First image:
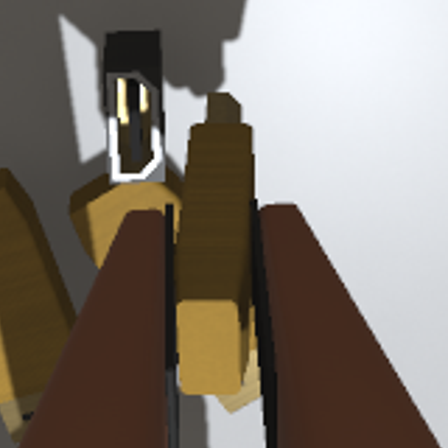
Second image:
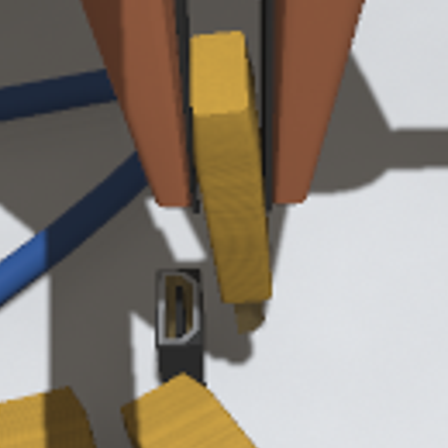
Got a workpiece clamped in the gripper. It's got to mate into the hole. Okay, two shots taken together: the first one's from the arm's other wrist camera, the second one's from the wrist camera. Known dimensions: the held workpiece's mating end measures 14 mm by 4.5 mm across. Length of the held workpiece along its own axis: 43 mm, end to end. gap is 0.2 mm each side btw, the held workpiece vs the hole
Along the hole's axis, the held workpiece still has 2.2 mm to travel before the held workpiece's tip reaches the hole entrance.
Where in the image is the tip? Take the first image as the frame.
(226, 135)

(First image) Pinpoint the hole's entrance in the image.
(134, 126)

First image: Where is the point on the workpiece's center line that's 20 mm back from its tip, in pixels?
(219, 223)

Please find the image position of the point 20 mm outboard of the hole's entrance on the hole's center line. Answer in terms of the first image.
(131, 198)

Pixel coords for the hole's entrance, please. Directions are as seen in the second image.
(178, 306)

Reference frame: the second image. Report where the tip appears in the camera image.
(250, 298)

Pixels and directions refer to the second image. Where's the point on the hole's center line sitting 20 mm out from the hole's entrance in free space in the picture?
(167, 211)

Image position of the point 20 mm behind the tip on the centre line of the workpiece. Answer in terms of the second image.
(238, 212)

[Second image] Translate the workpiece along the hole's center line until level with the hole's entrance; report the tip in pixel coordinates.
(250, 308)

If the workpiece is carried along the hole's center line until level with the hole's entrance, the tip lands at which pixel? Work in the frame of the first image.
(225, 128)

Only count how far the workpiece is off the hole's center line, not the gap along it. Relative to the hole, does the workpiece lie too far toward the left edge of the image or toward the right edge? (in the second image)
It lies too far toward the right edge.

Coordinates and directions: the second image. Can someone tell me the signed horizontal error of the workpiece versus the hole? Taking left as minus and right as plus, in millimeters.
+12.3 mm

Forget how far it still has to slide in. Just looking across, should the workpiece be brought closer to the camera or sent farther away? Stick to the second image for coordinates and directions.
farther away

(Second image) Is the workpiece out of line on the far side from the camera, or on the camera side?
On the camera side, 1.3 mm.

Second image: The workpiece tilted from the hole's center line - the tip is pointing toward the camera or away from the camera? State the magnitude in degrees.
Away, 6°

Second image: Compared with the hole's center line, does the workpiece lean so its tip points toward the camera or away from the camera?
Away

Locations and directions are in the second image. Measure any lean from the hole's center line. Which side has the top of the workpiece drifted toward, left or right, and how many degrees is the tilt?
Left, 5°

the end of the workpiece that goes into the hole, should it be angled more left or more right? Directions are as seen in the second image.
left

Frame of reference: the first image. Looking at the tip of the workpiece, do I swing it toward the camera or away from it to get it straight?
Away

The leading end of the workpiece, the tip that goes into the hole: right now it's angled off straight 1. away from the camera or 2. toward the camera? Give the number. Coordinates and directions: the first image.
2
